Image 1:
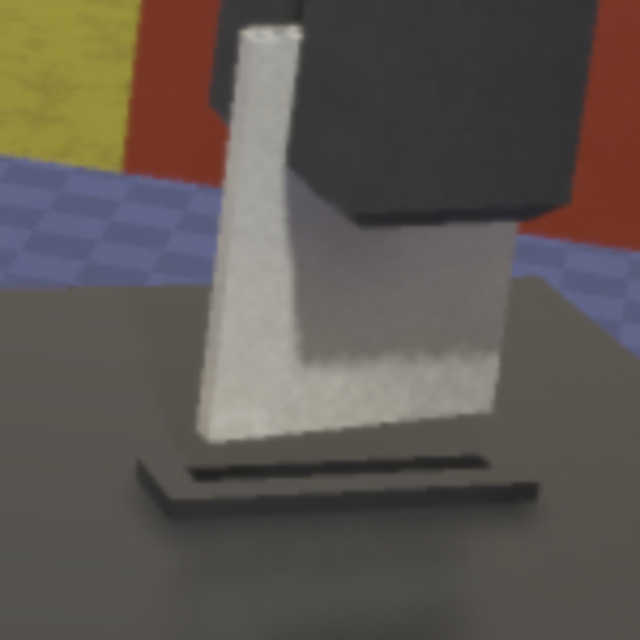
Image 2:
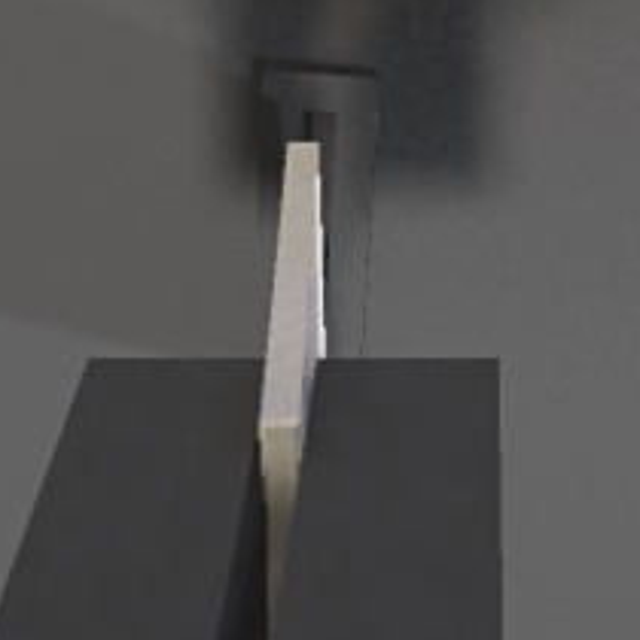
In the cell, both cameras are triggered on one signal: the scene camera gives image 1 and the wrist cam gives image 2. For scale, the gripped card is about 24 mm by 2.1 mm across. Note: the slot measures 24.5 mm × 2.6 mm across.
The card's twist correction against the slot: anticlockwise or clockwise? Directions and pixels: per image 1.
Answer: The twist correction is clockwise.
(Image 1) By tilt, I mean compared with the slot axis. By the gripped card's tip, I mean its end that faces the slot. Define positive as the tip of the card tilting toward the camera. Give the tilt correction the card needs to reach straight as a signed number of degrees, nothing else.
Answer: 4
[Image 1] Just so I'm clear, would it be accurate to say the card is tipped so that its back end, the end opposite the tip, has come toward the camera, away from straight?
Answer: Yes
